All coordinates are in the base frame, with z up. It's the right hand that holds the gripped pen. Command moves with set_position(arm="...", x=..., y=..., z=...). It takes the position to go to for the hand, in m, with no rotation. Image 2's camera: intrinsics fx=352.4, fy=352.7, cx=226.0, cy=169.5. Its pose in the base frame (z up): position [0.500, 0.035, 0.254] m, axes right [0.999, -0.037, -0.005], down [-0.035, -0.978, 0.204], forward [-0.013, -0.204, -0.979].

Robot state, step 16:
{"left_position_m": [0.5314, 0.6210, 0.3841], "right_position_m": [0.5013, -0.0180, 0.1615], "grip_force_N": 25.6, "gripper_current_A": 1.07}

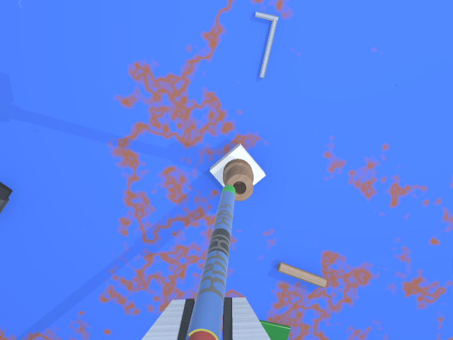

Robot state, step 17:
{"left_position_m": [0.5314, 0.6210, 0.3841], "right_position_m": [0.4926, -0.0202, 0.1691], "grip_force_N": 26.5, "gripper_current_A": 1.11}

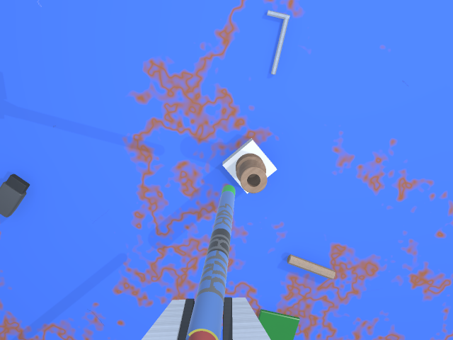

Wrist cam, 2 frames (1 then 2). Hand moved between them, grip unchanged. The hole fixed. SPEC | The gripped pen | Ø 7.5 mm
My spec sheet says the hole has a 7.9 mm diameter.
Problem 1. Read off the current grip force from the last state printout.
26.5 N

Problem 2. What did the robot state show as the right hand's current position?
[0.4926, -0.0202, 0.1691]
